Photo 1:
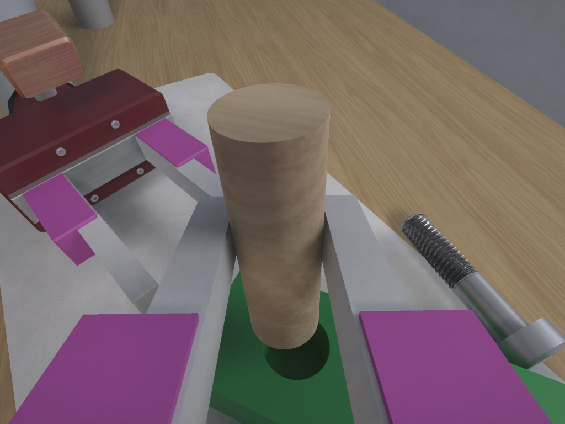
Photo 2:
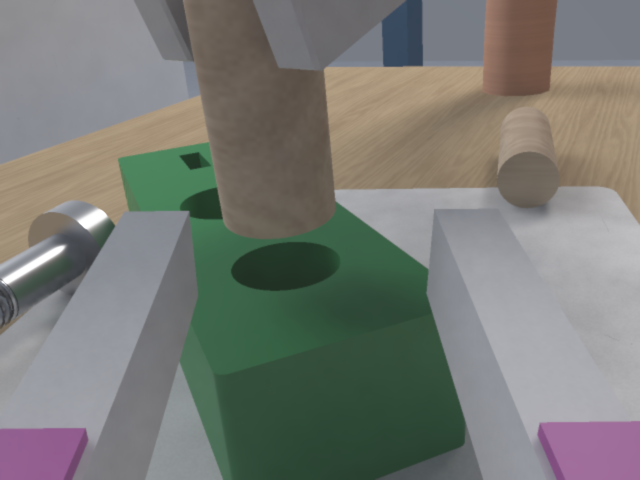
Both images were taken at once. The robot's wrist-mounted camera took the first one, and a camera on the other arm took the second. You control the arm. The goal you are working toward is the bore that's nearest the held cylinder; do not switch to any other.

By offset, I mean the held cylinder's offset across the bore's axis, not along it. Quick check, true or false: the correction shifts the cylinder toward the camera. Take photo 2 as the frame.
False

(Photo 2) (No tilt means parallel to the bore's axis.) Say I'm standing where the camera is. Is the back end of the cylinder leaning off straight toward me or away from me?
Toward

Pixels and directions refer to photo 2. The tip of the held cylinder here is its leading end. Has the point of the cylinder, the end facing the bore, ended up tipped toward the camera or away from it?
Away from it

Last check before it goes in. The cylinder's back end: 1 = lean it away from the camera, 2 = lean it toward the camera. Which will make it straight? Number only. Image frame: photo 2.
1
